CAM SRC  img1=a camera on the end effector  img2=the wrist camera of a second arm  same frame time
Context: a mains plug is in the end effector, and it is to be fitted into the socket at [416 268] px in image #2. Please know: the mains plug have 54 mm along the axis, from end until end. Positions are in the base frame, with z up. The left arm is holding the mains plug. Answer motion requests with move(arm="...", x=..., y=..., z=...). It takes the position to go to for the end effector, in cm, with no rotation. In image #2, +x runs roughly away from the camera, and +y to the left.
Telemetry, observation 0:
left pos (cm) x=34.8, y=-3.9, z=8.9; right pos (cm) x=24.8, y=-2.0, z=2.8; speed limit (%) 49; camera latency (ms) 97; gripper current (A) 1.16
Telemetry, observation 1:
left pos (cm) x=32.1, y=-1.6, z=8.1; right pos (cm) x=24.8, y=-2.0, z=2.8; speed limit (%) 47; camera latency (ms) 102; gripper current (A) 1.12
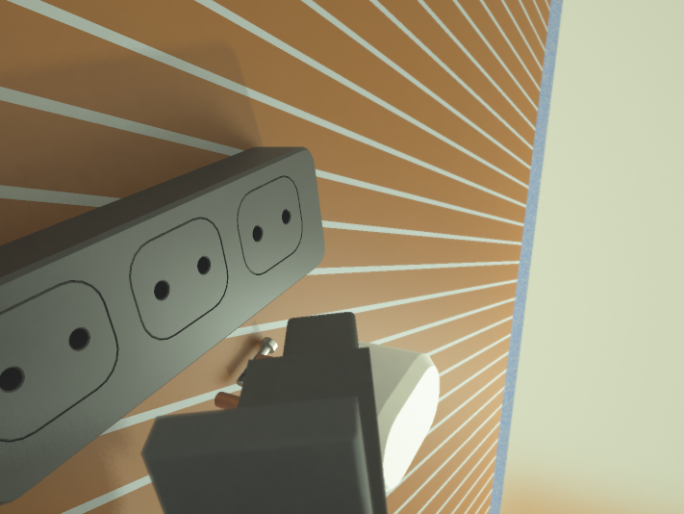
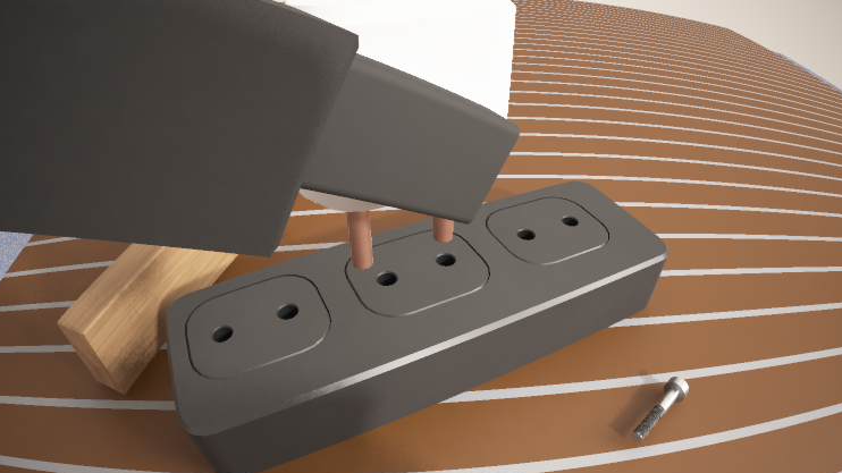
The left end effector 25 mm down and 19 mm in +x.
move(arm="left", x=34.0, y=-1.6, z=5.6)
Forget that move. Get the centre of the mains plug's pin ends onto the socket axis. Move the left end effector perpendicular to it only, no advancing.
move(arm="left", x=34.7, y=-2.2, z=8.1)
